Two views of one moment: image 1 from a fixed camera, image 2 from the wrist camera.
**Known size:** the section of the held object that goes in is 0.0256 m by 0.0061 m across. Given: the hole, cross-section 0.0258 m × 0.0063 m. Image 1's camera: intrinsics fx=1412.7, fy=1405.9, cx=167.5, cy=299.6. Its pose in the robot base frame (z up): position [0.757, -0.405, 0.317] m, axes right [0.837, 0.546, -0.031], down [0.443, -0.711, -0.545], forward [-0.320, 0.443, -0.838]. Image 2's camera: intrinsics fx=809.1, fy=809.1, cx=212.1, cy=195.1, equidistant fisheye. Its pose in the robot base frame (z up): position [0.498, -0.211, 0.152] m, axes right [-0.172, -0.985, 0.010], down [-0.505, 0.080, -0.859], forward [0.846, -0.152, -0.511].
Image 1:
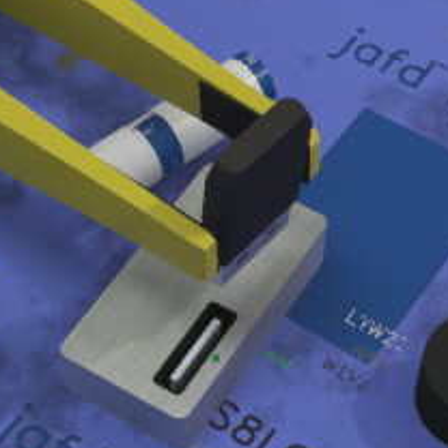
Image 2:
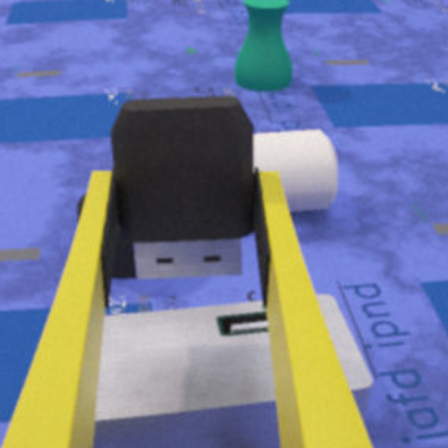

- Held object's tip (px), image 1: (245, 249)
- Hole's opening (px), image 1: (195, 347)
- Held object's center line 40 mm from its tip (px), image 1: (260, 145)
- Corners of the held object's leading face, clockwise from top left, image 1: (201, 274), (268, 211), (288, 224), (221, 288)
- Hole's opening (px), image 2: (270, 320)
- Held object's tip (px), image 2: (189, 271)
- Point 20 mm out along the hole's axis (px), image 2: (274, 258)
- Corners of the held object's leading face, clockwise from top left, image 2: (138, 266), (240, 262), (242, 275), (136, 279)
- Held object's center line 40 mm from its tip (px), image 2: (181, 119)
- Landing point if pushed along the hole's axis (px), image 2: (189, 326)
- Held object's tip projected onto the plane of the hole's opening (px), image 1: (244, 289)

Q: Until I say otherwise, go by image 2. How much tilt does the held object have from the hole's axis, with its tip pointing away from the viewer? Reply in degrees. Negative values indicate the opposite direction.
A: -3

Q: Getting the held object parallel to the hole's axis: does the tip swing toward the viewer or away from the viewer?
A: Away

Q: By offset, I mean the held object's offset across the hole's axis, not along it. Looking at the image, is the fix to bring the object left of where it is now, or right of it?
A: The fix is to bring it right.

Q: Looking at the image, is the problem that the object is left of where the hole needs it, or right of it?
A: It's left of it.

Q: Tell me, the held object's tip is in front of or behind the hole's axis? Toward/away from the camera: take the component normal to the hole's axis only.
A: In front

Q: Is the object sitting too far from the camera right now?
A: No

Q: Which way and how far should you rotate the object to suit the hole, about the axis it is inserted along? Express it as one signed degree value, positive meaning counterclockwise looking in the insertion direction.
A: +8°

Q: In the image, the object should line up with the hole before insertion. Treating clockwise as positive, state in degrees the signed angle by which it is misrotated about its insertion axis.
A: +8°

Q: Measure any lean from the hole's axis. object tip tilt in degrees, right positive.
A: 2

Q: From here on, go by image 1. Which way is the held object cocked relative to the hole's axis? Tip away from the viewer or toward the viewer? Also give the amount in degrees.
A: 0°
